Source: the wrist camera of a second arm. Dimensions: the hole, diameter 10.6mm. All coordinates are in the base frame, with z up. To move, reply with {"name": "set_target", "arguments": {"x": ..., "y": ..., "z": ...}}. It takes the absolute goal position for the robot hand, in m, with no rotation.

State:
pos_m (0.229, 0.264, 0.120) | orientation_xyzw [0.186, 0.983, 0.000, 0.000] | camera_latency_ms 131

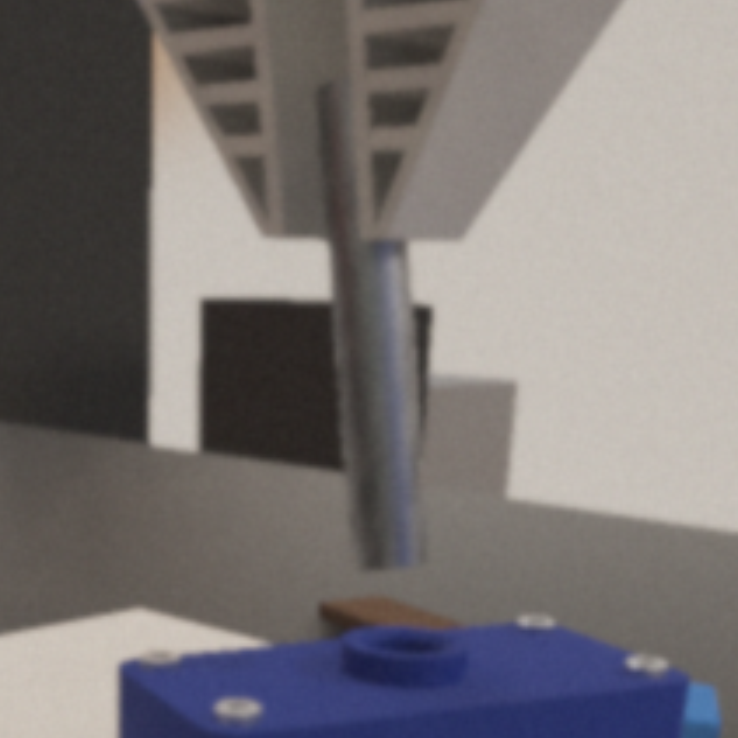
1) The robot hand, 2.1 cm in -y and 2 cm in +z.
{"name": "set_target", "arguments": {"x": 0.229, "y": 0.243, "z": 0.140}}
